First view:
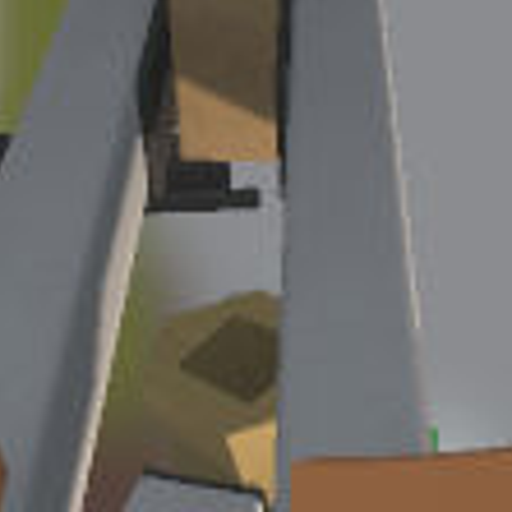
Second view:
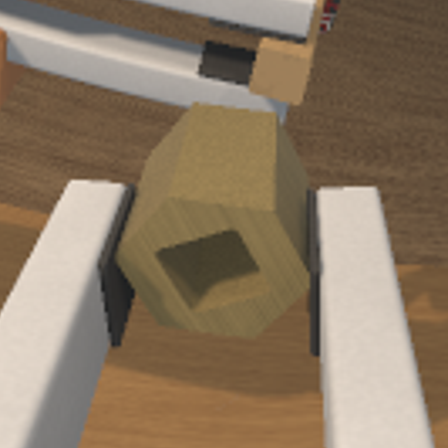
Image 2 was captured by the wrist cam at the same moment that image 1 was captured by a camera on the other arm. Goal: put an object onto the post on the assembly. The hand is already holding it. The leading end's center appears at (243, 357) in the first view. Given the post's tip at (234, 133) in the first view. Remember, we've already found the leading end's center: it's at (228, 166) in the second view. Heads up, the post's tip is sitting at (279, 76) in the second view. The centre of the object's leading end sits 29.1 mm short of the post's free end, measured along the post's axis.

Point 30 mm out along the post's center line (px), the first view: (248, 343)
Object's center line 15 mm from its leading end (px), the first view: (264, 429)
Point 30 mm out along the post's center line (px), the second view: (250, 174)
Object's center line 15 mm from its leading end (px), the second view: (219, 226)
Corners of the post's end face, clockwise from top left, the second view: (258, 46), (313, 59), (300, 106), (247, 92)
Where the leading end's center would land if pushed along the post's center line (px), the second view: (261, 73)
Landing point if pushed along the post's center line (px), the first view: (228, 151)

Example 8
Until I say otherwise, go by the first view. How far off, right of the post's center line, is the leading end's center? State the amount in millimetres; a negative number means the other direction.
-0.6

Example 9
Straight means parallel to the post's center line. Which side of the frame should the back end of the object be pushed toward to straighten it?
Left

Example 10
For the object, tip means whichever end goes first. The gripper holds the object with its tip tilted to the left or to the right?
The tip is tilted to the left.

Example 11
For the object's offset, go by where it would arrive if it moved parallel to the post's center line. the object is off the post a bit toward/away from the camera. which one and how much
toward, 3.1 mm

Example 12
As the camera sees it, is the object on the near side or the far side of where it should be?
the near side

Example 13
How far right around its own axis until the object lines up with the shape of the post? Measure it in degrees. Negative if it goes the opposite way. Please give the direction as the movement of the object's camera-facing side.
36

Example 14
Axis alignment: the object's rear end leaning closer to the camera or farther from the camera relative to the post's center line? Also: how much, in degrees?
5 deg farther

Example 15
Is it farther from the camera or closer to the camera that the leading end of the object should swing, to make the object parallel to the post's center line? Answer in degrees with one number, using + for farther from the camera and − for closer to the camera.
5
